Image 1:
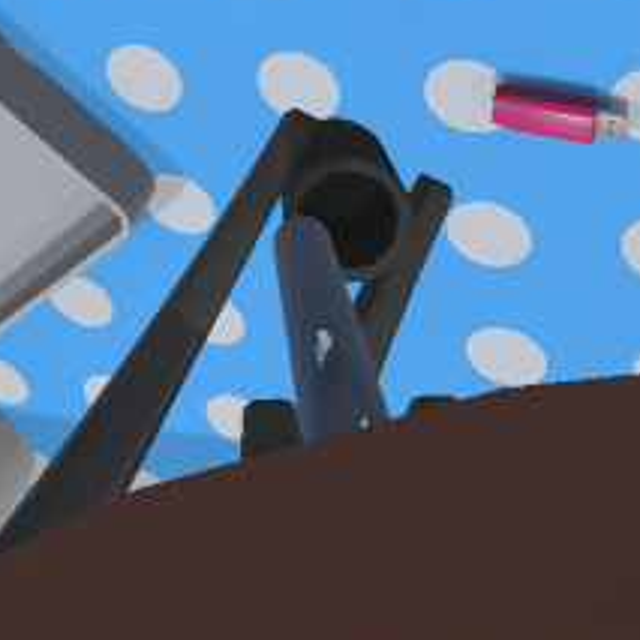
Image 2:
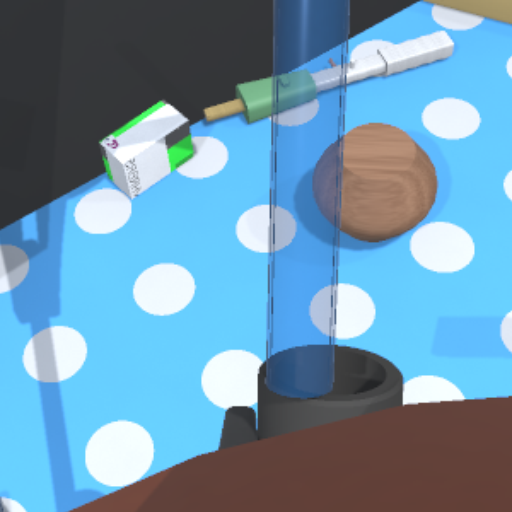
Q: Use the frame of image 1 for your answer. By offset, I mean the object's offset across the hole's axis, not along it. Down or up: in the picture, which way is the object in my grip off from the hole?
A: down

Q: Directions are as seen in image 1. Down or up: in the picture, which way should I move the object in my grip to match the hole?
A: up

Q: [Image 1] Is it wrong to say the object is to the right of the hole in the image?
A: Yes
